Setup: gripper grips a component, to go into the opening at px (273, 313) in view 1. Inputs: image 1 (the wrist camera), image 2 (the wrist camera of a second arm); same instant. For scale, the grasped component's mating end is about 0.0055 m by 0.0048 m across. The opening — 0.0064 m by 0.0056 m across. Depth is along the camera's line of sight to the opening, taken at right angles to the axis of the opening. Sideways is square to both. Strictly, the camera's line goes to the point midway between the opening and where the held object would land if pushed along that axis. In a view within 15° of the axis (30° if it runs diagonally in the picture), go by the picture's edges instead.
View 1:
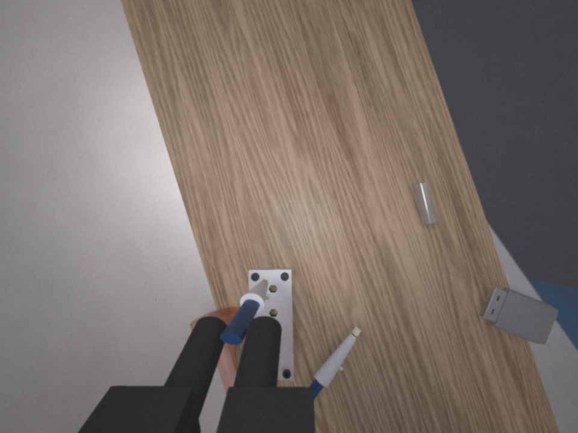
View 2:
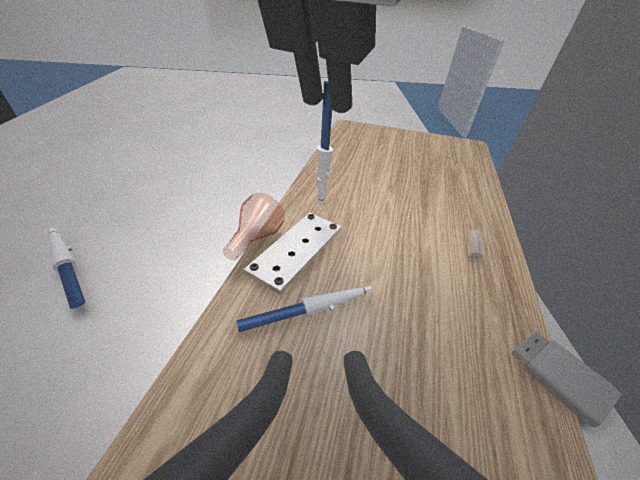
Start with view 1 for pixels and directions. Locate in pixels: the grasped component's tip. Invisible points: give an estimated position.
(264, 282)
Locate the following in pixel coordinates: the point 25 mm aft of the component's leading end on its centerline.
(259, 291)
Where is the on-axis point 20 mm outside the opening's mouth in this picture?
(270, 322)
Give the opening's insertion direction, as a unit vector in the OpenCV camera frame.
[0.05, 0.02, 1.00]
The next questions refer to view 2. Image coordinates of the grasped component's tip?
(321, 204)
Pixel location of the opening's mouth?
(305, 240)
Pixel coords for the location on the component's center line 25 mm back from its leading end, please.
(322, 177)
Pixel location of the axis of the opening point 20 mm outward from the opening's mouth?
(306, 221)
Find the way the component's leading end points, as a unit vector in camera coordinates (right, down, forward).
[-0.05, 0.74, 0.67]
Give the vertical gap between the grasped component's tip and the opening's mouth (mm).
18.4
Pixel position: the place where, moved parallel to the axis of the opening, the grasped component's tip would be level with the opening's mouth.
(319, 221)
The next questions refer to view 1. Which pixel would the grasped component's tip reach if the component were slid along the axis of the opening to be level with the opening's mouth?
(267, 277)
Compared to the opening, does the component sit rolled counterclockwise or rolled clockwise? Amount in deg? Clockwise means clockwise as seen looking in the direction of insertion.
Unclear from this view: probably between 21.0° clockwise and 11.0° counterclockwise. A closer look or another angle would help.
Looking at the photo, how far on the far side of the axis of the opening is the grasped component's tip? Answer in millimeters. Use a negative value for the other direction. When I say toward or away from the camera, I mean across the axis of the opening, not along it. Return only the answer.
-23.4
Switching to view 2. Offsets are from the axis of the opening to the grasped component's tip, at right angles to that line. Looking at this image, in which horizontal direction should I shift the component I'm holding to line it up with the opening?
To the left.
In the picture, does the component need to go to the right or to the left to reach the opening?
It needs to go to the left.
